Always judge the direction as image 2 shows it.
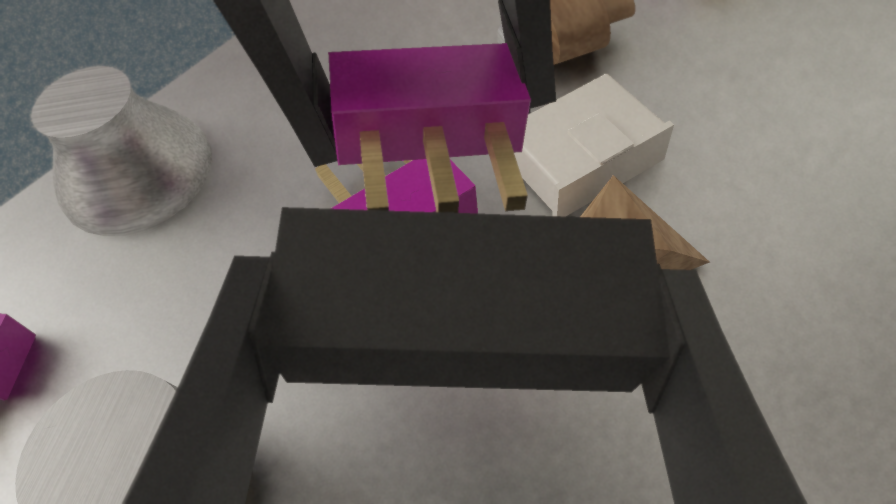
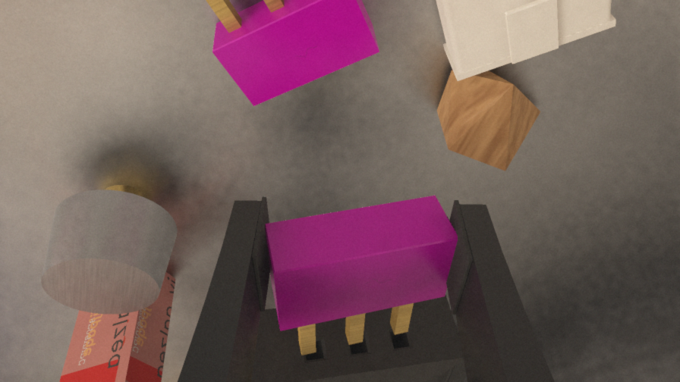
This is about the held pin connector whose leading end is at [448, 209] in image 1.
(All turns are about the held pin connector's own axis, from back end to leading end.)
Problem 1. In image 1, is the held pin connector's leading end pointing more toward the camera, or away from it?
Toward
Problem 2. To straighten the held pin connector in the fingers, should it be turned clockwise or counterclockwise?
Clockwise
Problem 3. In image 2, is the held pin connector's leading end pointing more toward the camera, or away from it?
Away
